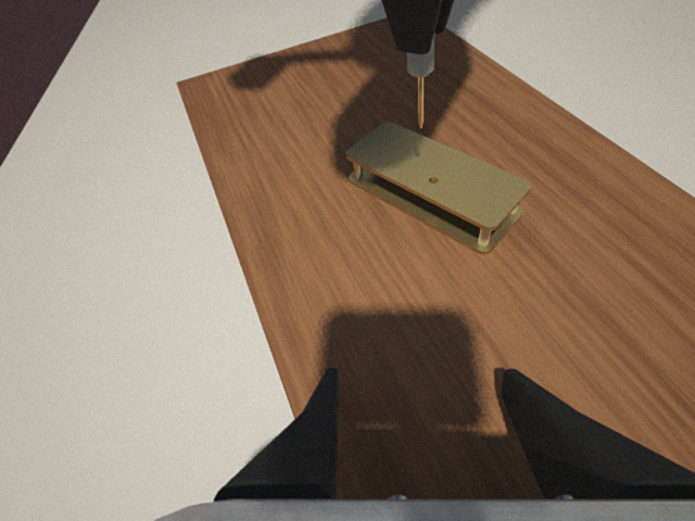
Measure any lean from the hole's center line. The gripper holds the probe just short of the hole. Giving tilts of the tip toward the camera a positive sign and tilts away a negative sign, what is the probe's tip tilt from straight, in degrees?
+6°
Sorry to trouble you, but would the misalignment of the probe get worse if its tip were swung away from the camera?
No
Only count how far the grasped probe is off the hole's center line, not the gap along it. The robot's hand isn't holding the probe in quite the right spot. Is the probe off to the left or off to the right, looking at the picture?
It's off to the left.
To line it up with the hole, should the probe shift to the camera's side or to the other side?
the camera's side
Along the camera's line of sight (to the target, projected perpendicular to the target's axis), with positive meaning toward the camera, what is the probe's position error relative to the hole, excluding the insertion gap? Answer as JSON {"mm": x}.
{"mm": -2.2}
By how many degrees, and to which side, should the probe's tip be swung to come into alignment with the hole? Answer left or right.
2 degrees, left
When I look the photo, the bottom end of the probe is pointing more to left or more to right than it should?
right
